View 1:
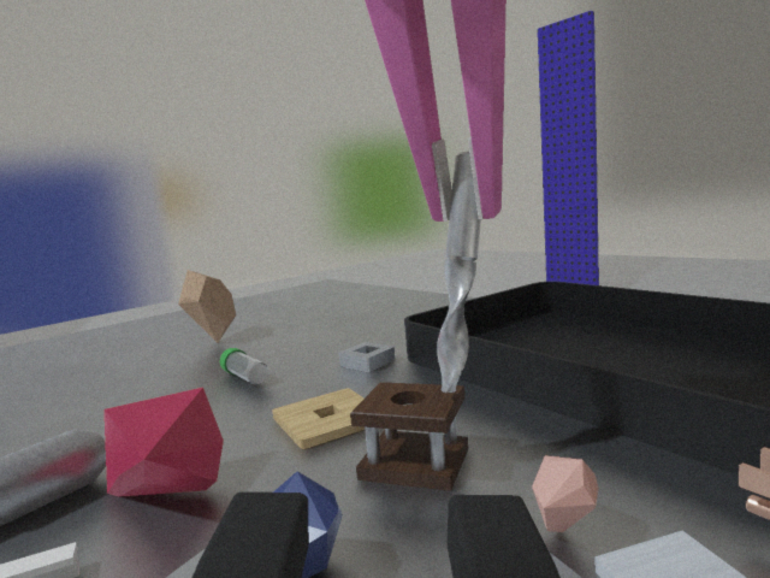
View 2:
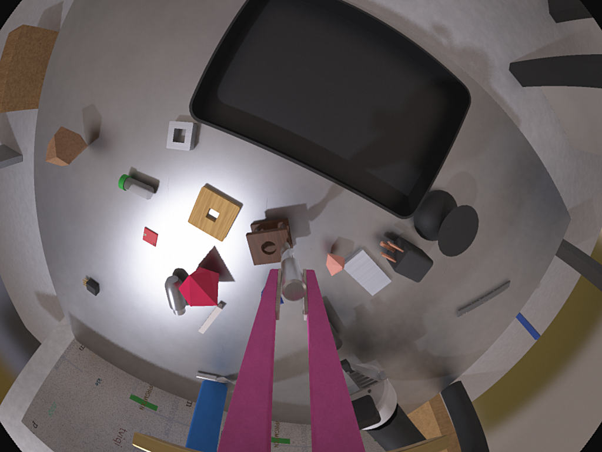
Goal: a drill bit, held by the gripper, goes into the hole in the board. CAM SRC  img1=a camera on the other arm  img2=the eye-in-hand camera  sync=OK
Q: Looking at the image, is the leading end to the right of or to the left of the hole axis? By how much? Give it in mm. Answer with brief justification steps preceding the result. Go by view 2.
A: Leading end at (287, 248), hole at (268, 248)
Gap along the axis ≈ 4.1 mm
Pushed straight in, it lands at (287, 245)
Its miss has a component of 18.0 px to the right
Scale that way ≈ 1.17 px/mm
Offset = 18.0 / 1.17 = 15.4 mm
Answer: 15.4 mm right
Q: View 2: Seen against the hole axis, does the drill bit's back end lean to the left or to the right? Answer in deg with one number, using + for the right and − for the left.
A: 2
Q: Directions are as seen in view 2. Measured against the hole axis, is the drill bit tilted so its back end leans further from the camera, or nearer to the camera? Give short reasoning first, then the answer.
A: Leading end at (287, 248)
50 mm back along its center line: (290, 266)
If it were straight, that would be at (284, 284)
The difference has a component of 16.6 px nearer to the camera
At about 1.29 px/mm, that's 16.6 / 1.29 = 12.9 mm
Its back end leans asin(12.9 / 50) = 15° that way, so its leading end points further from the camera
Answer: Nearer
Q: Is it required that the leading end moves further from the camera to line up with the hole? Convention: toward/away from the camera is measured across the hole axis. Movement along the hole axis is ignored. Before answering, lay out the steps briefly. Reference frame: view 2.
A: View 2: leading end at (287, 248), hole at (268, 248)
View 1: leading end at (448, 389), hole at (408, 397)
Let g be the gap along the axis, d the offset away from view 2's camera, and s the offset to the right in view 2
s ≈ 15.5 mm
In view 2 it looks -3.4 mm out along the axis: 0.48 g + 0.87 d - 0.07 s = -3.4
In view 1 it looks 1.6 mm out along the axis: 0.93 g - 0.3 d - 0.23 s = 1.6
Solving: g = 4.0 mm, d = -4.9 mm
Answer: Yes
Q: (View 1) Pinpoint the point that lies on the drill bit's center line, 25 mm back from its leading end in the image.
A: (455, 322)
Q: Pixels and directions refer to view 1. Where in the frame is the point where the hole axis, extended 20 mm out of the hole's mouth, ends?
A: (403, 347)
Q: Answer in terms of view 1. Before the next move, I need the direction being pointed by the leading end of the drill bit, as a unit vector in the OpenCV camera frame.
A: [-0.10, 1.00, 0.00]
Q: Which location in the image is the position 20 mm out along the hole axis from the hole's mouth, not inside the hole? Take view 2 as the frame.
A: (266, 260)
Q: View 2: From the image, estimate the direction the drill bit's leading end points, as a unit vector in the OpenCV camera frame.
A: [-0.10, -0.14, 0.99]
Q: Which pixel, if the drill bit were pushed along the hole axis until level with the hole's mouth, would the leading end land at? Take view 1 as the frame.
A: (449, 400)
